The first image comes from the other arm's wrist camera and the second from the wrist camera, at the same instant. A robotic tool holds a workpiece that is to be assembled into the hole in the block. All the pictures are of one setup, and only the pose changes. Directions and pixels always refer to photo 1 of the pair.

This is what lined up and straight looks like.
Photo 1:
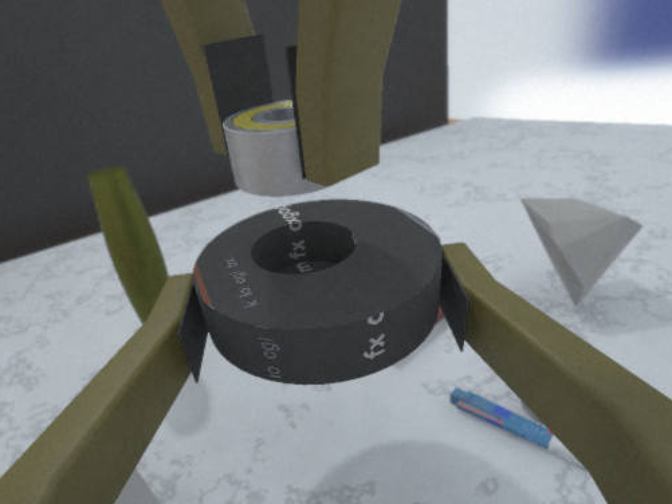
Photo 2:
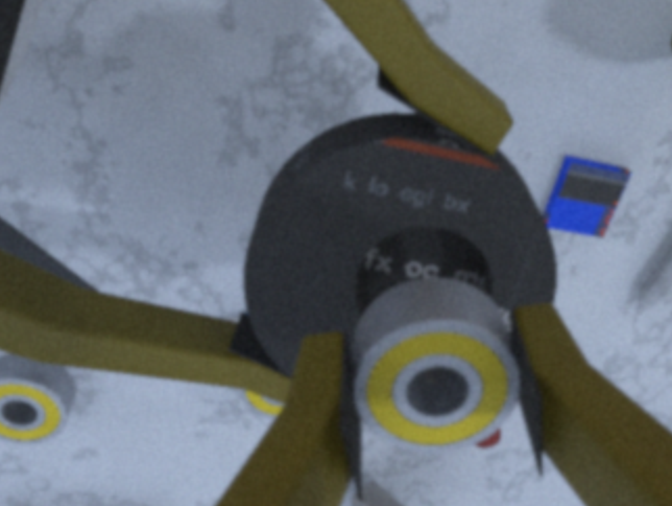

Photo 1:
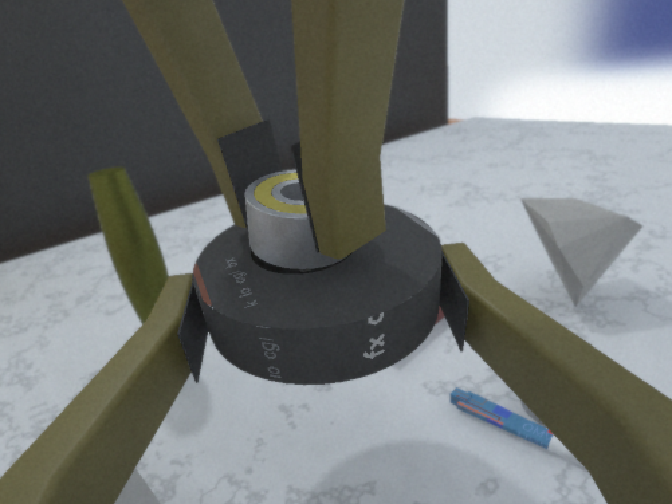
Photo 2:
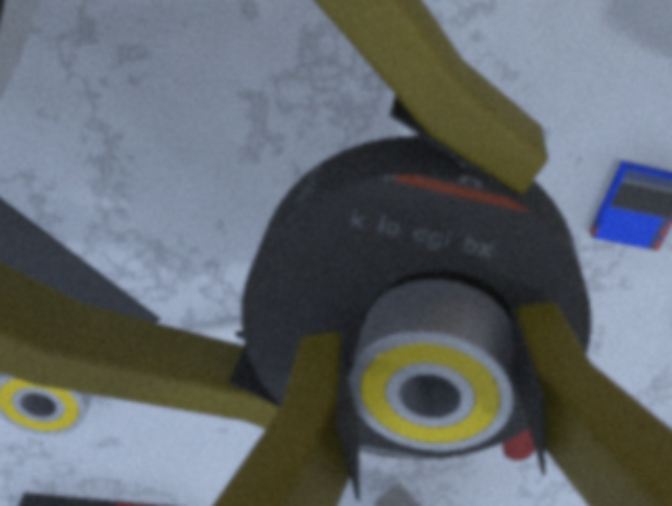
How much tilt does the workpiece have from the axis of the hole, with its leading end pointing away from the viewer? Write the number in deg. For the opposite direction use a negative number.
3

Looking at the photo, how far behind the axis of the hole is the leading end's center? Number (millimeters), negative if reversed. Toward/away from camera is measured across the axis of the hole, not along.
-0.1

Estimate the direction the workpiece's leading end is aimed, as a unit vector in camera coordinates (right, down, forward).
[-0.01, 0.80, 0.60]

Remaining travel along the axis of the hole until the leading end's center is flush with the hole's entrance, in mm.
2.2 mm
